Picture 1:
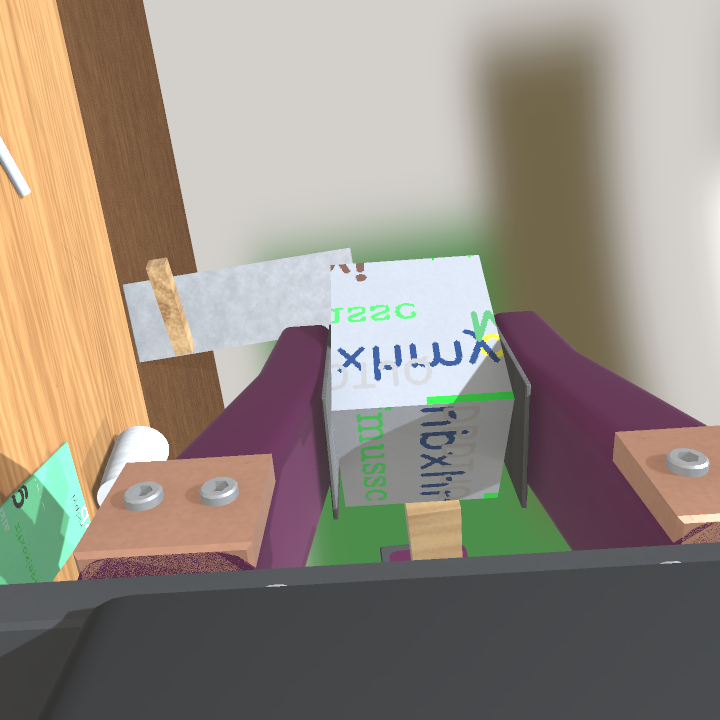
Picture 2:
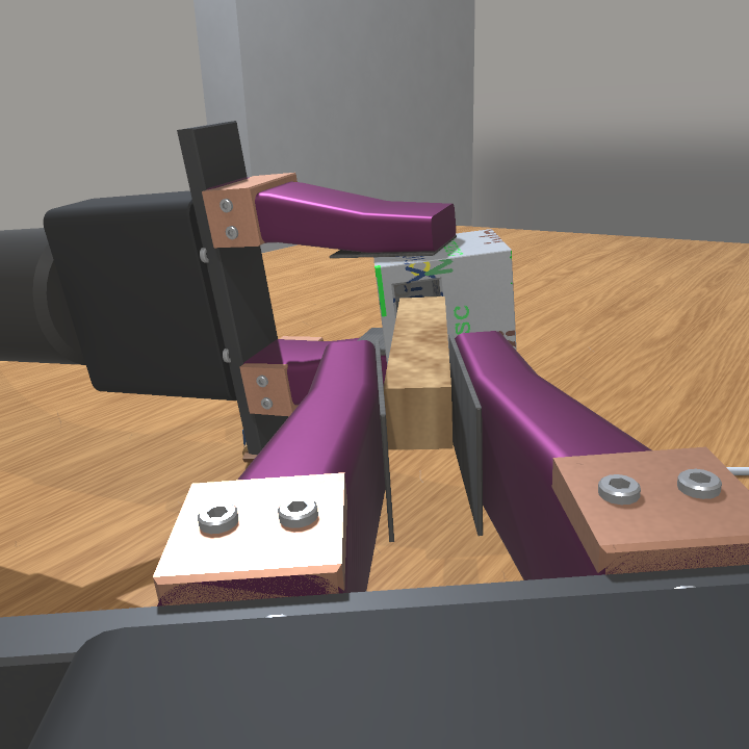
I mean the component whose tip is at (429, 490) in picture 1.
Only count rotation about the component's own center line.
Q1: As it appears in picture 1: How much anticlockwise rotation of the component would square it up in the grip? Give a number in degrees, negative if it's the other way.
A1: -0.5

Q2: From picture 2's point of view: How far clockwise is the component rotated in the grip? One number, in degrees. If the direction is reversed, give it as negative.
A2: 0.5
